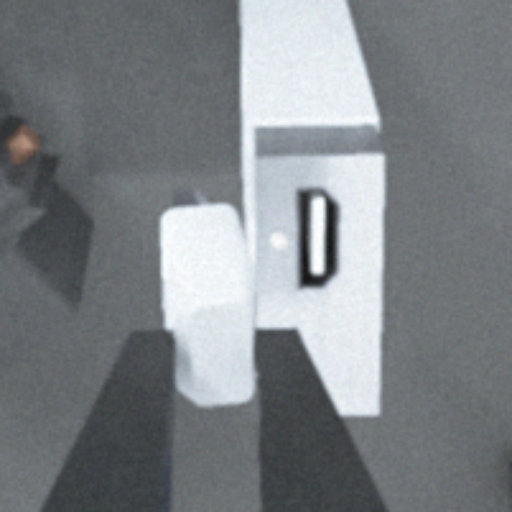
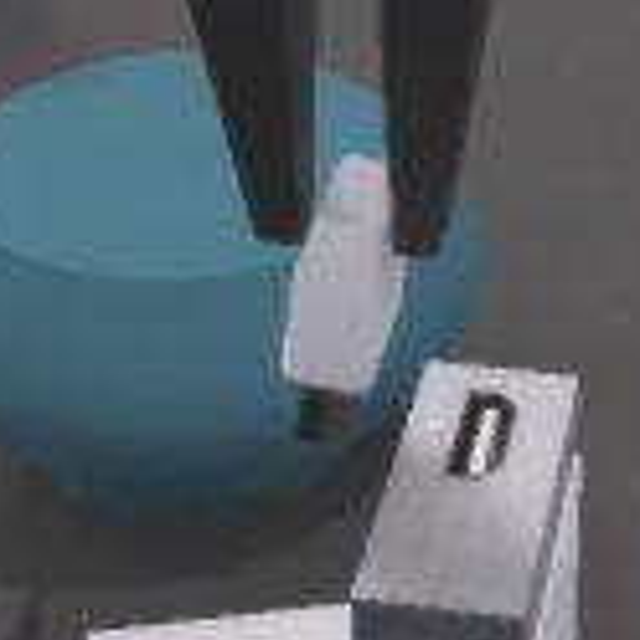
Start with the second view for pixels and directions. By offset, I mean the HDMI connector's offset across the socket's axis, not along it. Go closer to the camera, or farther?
Closer.

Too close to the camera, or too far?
Too far.

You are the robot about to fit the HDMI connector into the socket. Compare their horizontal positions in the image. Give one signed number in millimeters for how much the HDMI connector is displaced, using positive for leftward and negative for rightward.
+16.5 mm

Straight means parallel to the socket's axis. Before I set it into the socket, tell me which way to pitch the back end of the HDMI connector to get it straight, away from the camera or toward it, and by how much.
Away from the camera by 2°

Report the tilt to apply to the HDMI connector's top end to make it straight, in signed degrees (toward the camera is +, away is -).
-2°

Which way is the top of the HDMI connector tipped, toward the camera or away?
toward

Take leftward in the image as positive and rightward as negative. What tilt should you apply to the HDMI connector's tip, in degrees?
-8°

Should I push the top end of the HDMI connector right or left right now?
Left
